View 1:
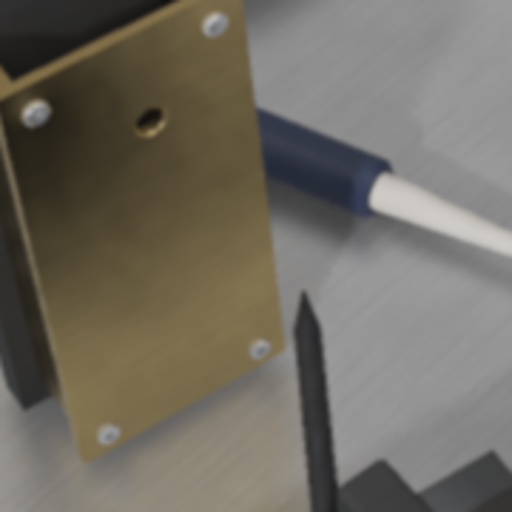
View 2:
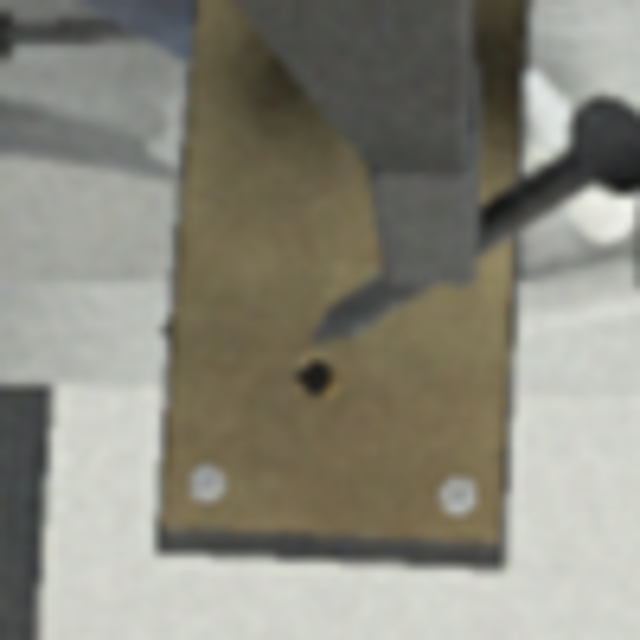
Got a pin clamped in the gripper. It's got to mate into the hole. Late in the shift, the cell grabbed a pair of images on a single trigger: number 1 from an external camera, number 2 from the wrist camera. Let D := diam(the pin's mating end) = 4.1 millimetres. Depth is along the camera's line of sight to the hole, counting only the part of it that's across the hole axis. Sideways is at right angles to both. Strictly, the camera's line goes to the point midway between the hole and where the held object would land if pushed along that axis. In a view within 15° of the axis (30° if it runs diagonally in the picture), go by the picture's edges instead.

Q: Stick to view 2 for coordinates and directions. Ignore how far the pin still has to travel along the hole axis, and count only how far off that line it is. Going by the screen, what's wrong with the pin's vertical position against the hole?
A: It's low

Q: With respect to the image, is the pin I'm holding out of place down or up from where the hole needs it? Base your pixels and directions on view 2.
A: down

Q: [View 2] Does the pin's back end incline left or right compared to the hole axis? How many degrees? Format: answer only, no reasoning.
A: right, 29°

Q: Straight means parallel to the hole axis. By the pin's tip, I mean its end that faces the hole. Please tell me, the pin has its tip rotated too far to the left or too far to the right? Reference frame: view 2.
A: Too far to the left.

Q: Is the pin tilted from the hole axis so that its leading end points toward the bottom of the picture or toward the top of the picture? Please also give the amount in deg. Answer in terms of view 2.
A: down, 10°

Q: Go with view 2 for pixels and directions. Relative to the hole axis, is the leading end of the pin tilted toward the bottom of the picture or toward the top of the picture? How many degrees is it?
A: down, 10°
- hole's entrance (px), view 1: [151, 121]
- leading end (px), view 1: [303, 291]
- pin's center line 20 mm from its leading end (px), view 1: [316, 419]
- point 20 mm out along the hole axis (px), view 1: [218, 199]
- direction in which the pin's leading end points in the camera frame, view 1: [-0.10, -0.84, 0.54]
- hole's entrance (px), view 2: [317, 376]
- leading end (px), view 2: [314, 339]
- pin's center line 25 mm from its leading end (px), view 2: [440, 256]
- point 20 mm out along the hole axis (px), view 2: [315, 351]
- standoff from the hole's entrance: 0.0441 m
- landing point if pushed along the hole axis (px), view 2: [318, 396]
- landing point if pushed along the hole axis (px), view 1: [147, 111]
